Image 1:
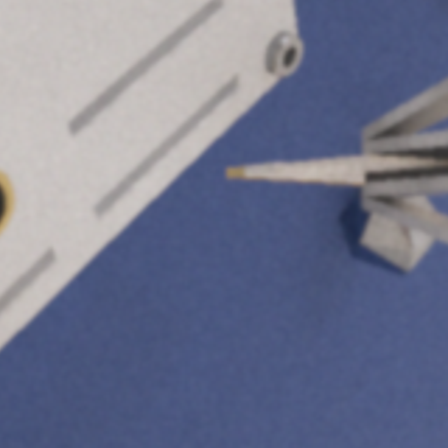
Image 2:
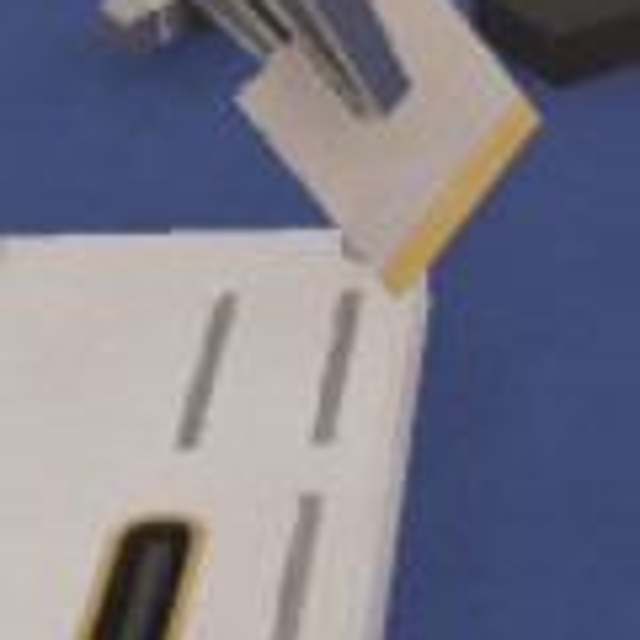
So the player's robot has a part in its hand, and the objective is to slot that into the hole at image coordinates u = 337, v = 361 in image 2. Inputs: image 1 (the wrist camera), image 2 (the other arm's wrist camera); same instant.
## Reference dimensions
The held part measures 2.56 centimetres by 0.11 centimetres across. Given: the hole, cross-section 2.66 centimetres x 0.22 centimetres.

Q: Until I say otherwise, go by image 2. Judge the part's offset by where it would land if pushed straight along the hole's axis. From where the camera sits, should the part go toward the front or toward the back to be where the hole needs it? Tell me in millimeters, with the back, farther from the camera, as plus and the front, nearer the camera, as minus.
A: -12 mm
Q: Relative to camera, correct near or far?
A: Near
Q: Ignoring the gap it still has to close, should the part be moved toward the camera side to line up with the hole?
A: Yes
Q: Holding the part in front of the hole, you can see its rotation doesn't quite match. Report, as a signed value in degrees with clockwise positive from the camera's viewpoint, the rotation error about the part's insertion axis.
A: +40 degrees
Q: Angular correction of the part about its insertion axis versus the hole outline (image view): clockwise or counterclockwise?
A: counterclockwise
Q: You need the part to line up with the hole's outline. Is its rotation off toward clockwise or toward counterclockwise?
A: It's off toward clockwise.
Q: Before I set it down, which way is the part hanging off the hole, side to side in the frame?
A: Right
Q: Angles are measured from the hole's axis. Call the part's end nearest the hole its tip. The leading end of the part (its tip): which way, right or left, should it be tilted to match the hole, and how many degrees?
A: Left, 32°
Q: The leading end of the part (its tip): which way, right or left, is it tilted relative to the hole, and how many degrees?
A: Right, 32°
